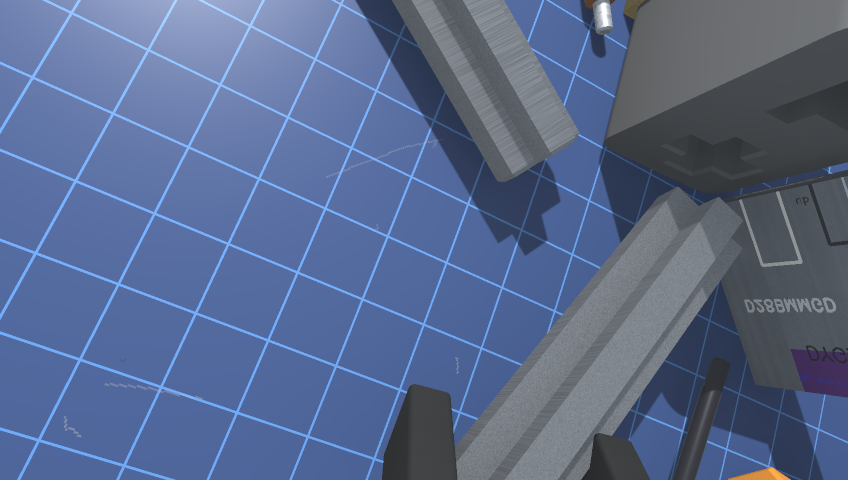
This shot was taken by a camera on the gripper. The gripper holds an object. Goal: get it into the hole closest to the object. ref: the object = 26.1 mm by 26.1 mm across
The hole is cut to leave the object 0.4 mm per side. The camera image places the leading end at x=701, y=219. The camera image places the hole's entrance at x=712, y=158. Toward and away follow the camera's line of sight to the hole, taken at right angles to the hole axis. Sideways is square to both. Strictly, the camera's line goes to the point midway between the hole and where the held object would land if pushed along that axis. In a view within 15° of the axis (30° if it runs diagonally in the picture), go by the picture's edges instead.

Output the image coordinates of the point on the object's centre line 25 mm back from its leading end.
x=657, y=276
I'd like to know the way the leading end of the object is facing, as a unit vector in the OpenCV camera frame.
[0.66, -0.67, 0.34]
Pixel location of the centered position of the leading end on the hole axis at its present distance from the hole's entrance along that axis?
x=700, y=217
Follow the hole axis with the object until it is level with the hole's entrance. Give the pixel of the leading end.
x=712, y=160
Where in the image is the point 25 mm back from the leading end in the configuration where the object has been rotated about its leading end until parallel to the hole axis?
x=685, y=298
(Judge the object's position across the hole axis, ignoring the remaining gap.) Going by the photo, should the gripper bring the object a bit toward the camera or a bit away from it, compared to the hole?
A bit toward the camera, 1.5 mm.
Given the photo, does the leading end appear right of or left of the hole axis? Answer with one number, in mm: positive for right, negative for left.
0.3
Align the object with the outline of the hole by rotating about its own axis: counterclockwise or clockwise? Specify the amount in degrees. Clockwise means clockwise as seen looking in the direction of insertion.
9° clockwise
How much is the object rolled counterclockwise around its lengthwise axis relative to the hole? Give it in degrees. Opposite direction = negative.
9
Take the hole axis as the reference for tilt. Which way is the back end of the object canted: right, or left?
It's canted left.
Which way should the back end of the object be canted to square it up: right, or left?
It should be canted right.
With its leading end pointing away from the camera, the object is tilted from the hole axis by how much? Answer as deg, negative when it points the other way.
20
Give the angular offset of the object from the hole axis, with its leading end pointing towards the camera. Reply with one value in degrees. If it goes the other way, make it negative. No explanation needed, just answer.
-20
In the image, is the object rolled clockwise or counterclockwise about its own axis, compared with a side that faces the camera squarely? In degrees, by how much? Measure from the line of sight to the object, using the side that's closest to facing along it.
20° clockwise
